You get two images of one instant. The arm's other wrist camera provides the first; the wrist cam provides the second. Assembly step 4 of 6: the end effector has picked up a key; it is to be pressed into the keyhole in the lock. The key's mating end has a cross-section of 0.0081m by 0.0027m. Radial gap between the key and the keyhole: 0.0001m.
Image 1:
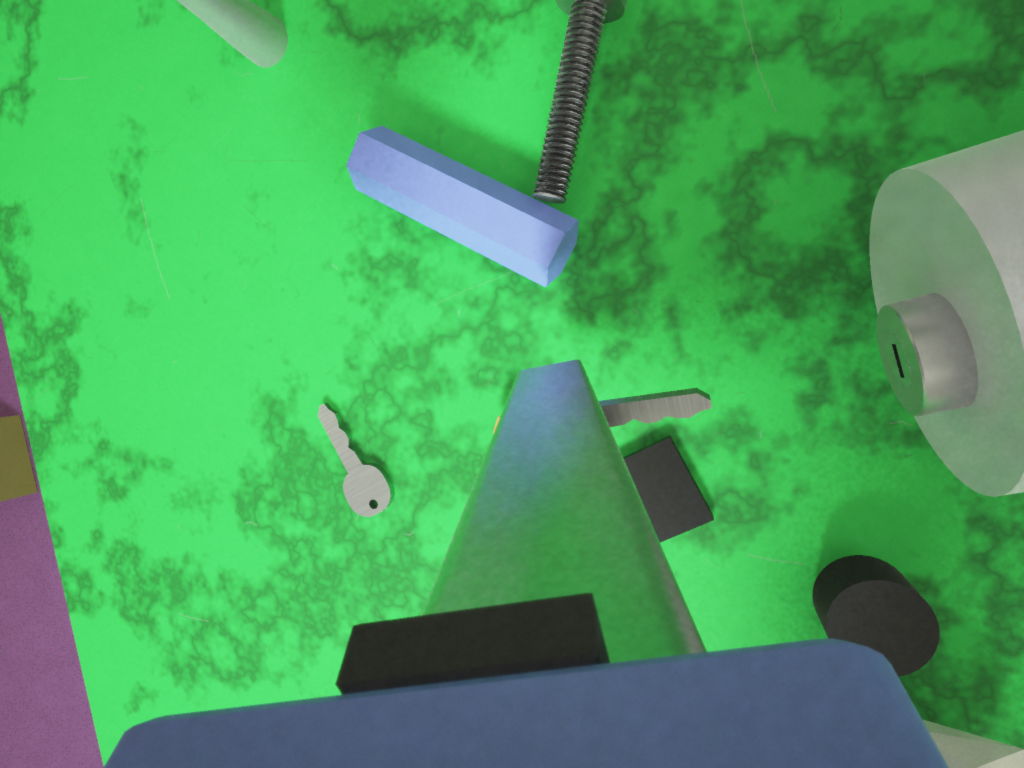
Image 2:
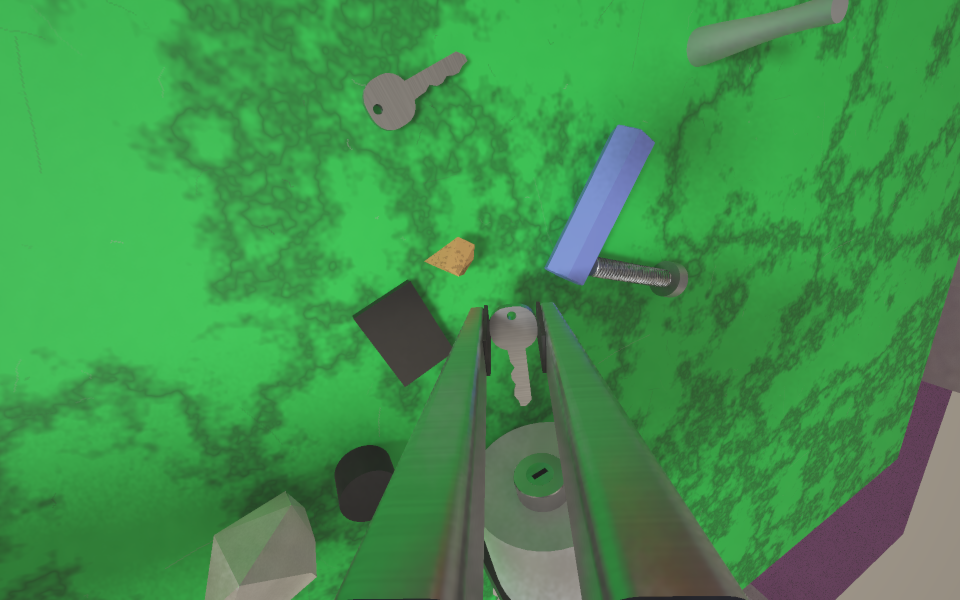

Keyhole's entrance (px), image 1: (898, 361)
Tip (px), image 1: (710, 401)
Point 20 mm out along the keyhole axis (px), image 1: (809, 381)
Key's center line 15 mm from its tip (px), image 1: (653, 408)
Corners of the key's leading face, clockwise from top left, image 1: (709, 394), (711, 402), (711, 408), (710, 400)
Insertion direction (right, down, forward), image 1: [0.92, -0.25, -0.30]
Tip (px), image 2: (523, 404)
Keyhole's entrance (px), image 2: (539, 473)
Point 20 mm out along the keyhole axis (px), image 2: (532, 444)
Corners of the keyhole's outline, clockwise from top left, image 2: (531, 475), (545, 467), (548, 471), (534, 479)
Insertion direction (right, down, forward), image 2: [0.23, 0.89, 0.41]
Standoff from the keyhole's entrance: 44 mm
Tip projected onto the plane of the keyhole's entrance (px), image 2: (539, 471)
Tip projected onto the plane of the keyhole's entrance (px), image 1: (895, 358)
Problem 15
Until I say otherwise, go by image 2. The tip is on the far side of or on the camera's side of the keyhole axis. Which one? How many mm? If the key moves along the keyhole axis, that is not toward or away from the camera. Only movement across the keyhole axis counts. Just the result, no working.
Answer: 1 mm to the far side
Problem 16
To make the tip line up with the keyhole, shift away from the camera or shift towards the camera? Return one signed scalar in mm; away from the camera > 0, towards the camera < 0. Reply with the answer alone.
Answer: -1
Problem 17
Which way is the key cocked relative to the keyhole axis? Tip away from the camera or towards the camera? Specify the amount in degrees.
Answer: 4 degrees towards
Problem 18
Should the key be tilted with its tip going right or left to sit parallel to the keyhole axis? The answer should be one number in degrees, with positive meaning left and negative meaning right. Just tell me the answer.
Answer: -5
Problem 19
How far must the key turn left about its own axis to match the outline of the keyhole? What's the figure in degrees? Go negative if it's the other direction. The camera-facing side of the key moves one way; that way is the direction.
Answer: -29
